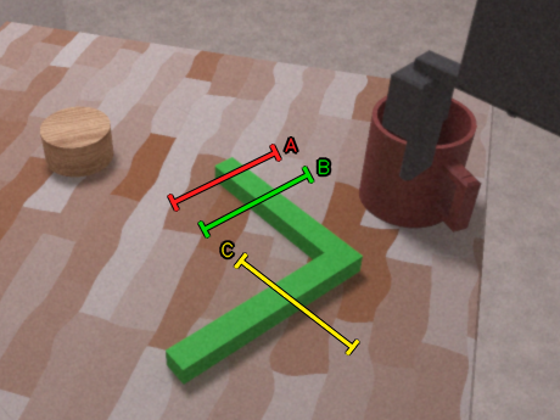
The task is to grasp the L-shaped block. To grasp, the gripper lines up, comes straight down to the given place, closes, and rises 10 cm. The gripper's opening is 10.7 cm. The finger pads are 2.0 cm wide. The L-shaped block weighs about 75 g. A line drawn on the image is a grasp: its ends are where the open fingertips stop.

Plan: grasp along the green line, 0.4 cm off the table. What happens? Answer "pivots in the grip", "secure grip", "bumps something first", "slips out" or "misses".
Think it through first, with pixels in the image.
Open fingertips: [204, 229] and [308, 174]
Way in: clear.
The fingers overlap it by 1.1 cm from their tips.
Width at the pads: 1.8 cm
Once gripped, the pads press on it head-on.
Weight: about 75 g
Center of mass: [271, 260], 7.0 cm horizontally from the middle of where it's gripped
The pads can hold that.
Answer: secure grip
